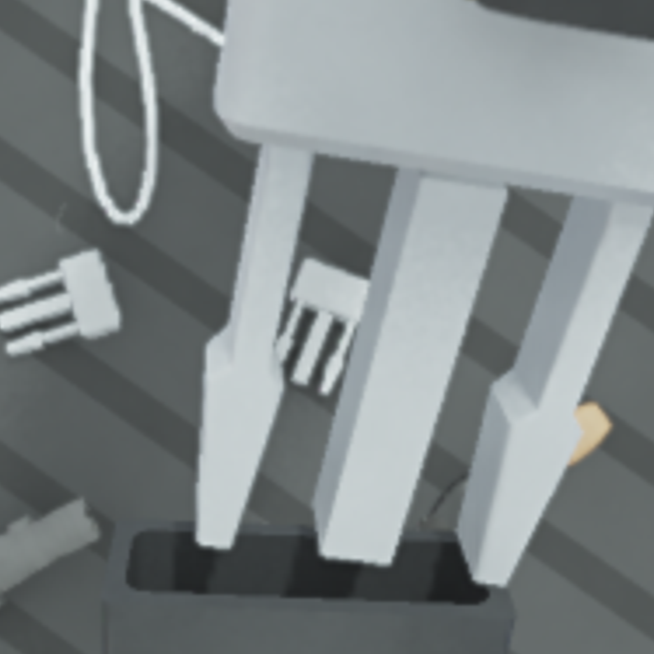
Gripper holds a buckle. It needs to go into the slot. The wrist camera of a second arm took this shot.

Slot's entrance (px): (304, 565)
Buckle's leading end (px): (348, 537)
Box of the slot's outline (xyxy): [122, 529, 493, 605]
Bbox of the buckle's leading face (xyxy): [196, 492, 507, 586]
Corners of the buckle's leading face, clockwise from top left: (197, 492), (486, 532), (507, 586), (196, 543)
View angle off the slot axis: 54.6 degrees
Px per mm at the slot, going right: 14.5
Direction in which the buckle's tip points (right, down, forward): [-0.15, 0.82, 0.55]
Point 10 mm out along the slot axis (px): (315, 438)
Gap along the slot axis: 1.6 mm
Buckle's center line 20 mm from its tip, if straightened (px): (380, 256)
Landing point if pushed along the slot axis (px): (346, 557)
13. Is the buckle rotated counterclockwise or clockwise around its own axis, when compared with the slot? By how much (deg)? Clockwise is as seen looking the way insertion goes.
2.0 degrees counterclockwise
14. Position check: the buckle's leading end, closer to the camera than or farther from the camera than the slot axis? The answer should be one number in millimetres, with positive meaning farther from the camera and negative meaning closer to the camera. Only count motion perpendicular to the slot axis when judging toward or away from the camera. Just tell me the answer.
1.5
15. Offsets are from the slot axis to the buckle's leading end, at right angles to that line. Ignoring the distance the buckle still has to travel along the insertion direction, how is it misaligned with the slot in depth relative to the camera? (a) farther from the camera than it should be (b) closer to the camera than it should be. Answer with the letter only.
a
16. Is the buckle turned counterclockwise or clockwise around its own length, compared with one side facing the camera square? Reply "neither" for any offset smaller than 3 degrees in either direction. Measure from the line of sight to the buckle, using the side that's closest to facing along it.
Counterclockwise
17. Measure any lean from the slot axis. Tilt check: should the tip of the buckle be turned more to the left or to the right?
right
